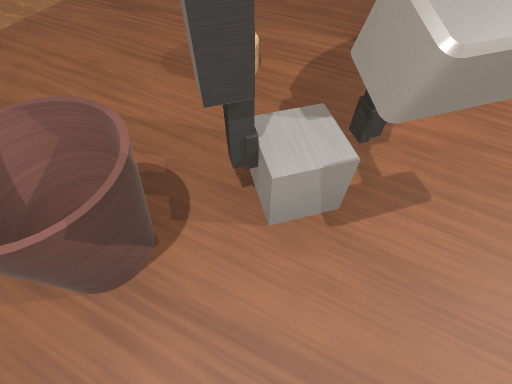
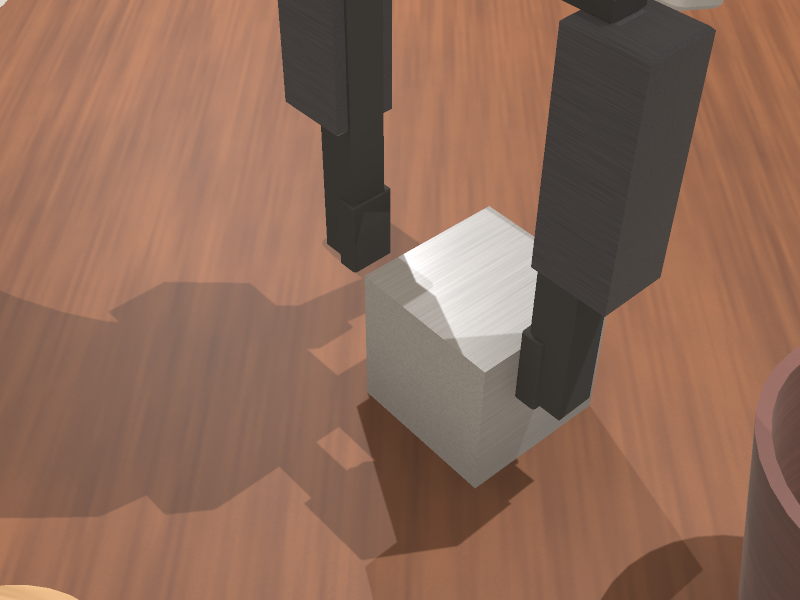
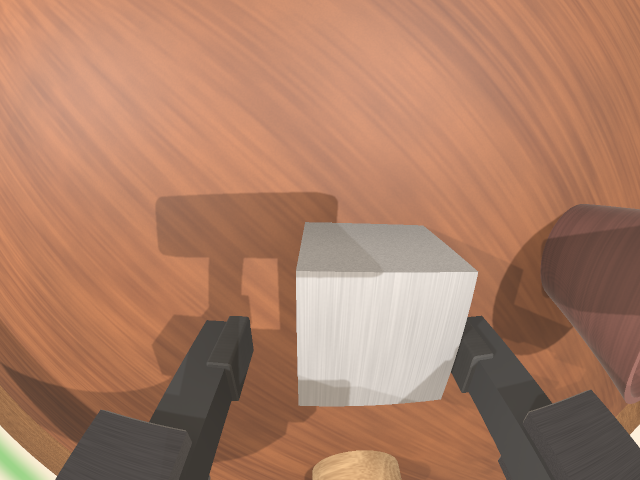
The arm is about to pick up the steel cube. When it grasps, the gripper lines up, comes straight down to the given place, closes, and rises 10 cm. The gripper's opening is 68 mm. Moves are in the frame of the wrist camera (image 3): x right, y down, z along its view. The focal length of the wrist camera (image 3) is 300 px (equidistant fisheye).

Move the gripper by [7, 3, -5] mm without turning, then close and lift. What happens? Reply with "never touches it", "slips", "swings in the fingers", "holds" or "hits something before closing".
holds
